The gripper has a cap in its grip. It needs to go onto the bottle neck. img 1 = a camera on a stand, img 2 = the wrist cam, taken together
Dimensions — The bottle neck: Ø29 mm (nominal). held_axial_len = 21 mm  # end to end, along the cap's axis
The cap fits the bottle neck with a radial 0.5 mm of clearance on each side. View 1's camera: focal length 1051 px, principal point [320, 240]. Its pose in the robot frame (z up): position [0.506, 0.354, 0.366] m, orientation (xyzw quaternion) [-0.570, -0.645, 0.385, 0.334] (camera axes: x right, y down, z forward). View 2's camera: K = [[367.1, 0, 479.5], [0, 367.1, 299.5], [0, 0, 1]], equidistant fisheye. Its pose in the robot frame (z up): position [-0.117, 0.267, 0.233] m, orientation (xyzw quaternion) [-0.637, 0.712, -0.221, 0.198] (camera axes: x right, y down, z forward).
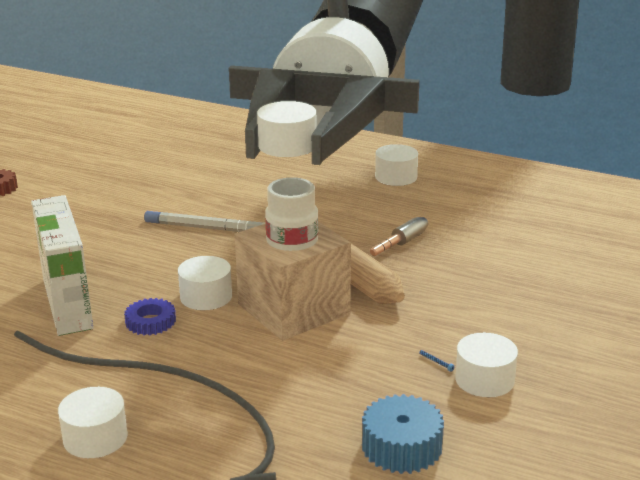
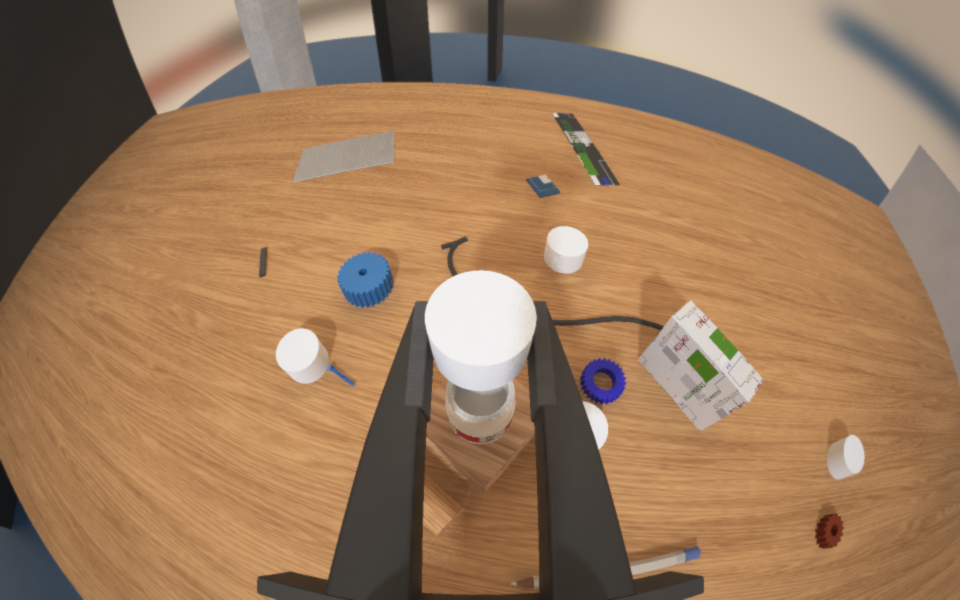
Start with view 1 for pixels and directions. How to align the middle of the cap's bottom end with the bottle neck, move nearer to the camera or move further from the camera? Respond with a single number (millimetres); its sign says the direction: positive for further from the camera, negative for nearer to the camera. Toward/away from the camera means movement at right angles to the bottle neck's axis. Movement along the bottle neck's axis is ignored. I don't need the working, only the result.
5.1
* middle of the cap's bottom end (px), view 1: [287, 145]
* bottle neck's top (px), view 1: [291, 187]
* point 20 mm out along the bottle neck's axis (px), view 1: [290, 157]
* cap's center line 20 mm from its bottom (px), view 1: [286, 114]
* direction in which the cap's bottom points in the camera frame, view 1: [0.01, 0.88, 0.47]
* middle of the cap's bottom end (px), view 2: [480, 346]
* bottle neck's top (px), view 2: [480, 389]
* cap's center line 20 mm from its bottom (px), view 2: [480, 316]
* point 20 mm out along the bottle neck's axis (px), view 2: [480, 370]
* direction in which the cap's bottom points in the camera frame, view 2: [0.00, 0.56, 0.83]
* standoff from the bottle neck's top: 29.6 mm
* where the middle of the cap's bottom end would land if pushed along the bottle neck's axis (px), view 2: [480, 377]
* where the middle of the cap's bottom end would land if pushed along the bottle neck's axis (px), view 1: [288, 190]
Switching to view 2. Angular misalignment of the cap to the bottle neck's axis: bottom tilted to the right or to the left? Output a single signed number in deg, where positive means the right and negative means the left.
0
